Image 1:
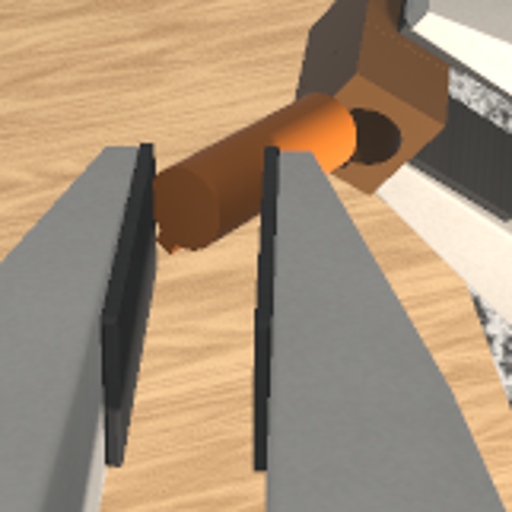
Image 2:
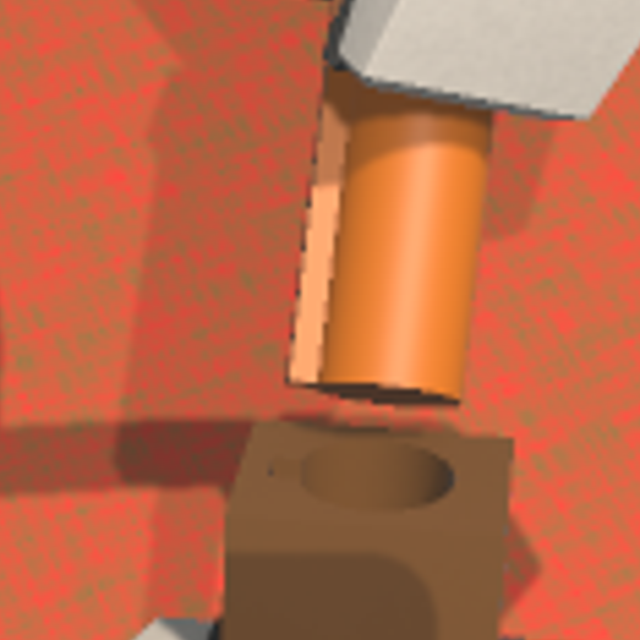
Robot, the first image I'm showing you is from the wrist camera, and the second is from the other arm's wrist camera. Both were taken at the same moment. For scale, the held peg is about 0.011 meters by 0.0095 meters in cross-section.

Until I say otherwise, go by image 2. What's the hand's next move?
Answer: Swing the held peg's back end 3.9° left and 32.4° toward the camera, pivoting on its leading end. Turn it 10.8° clockwise, as seen from its back end. Shift the held peg 6 mm toward the camera. Then guide it straight in.
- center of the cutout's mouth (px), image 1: (363, 137)
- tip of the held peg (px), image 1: (323, 129)
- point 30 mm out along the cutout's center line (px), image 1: (334, 328)
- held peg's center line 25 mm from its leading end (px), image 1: (200, 199)
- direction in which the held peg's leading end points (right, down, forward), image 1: [0.58, -0.22, 0.78]
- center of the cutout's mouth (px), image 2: (375, 474)
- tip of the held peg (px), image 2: (387, 395)
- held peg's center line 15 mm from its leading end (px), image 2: (414, 161)
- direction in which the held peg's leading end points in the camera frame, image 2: [-0.11, 0.98, -0.14]
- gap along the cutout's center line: 3 mm
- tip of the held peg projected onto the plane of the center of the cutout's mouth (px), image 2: (385, 434)
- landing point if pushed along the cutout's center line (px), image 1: (326, 114)
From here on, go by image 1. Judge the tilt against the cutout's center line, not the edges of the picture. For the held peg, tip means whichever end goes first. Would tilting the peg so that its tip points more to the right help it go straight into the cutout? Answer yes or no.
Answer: no
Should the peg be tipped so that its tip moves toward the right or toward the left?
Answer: Its tip should move toward the left.
